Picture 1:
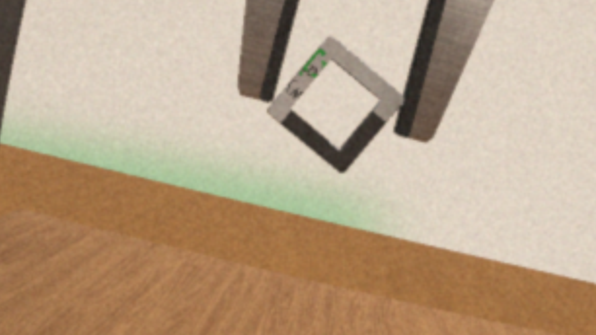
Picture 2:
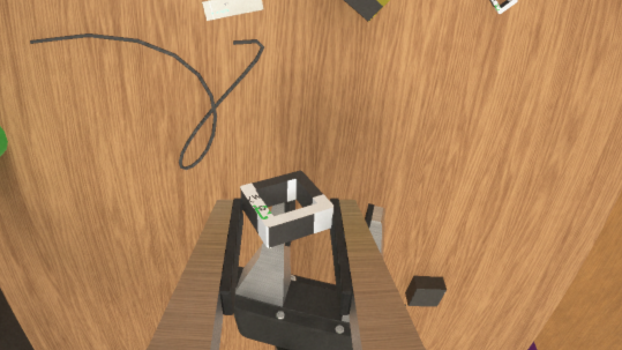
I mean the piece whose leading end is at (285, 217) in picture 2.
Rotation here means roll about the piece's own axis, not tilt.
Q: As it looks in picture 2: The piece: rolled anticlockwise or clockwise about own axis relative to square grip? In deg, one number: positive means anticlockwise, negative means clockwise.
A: 25
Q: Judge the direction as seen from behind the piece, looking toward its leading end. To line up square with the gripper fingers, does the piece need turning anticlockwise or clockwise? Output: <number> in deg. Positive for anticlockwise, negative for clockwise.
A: -25
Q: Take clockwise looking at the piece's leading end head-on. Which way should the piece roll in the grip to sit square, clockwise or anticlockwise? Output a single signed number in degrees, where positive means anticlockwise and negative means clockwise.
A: 25
